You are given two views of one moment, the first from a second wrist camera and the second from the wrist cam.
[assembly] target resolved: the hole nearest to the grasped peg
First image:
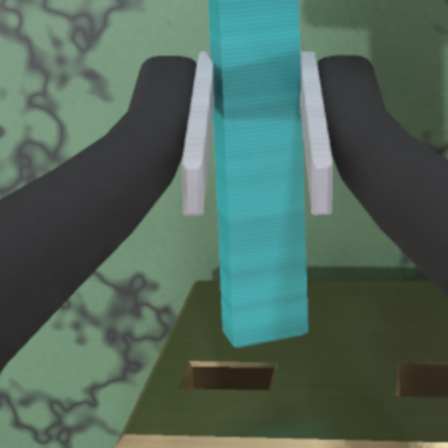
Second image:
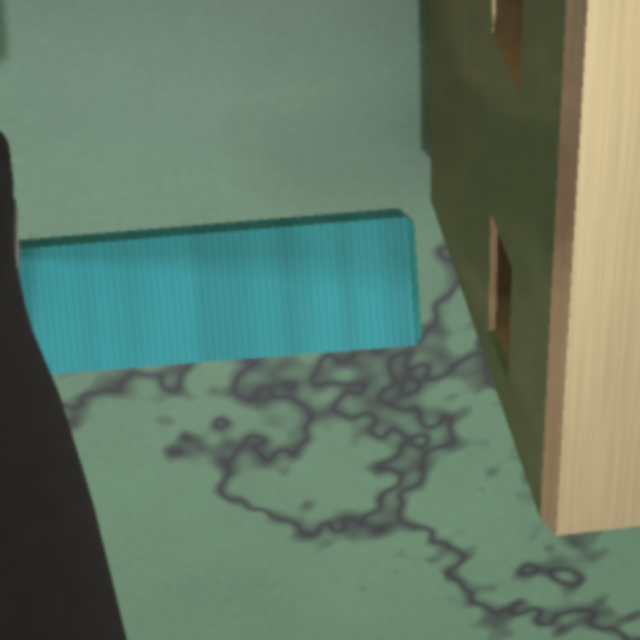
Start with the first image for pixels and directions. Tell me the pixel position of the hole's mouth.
[228, 375]
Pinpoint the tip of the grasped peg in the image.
[265, 335]
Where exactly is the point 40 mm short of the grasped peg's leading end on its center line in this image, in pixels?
[254, 22]
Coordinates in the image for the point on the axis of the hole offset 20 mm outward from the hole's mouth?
[217, 232]
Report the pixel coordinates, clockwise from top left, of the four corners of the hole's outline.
[191, 363], [274, 364], [267, 388], [181, 386]
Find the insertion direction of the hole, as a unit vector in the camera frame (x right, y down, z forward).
[0.05, 0.97, 0.24]
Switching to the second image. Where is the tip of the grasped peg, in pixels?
[414, 275]
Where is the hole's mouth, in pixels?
[499, 300]
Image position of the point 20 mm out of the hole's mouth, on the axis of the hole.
[247, 331]
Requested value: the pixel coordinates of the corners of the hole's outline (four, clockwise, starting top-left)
[492, 222], [510, 269], [507, 378], [489, 329]
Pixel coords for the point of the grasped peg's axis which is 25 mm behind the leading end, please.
[85, 302]
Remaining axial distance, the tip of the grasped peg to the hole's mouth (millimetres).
7.1 mm
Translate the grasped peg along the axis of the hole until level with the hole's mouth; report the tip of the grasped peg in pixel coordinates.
[508, 263]
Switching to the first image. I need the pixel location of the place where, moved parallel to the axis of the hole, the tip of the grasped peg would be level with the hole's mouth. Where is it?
[268, 386]
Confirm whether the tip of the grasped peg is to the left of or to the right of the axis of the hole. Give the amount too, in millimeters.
right, 5.0 mm
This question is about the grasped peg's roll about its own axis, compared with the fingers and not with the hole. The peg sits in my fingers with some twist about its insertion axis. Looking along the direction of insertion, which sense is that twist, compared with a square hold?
Counterclockwise
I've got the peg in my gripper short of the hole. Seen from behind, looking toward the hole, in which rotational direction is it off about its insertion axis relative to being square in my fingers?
Counter-clockwise
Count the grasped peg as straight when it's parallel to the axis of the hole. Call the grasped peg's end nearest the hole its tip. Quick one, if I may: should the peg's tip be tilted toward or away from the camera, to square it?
Away
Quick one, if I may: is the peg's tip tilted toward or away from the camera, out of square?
Toward
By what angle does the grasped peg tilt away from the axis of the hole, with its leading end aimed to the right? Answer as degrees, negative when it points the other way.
-2
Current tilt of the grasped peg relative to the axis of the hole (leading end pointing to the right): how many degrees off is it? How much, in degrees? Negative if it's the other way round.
-2
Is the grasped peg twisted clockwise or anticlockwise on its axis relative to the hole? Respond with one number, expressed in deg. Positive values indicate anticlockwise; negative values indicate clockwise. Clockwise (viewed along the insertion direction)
28
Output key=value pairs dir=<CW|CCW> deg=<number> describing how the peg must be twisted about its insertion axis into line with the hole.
dir=CW deg=28
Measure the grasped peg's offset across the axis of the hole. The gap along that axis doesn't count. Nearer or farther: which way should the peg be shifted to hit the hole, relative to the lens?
Farther
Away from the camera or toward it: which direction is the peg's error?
Toward the camera.
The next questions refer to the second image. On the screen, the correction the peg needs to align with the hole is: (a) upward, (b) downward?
(b) downward
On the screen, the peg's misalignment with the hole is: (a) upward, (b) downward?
(a) upward
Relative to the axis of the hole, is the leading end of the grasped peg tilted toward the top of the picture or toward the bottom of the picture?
down
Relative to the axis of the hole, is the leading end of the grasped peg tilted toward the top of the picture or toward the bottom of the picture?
down
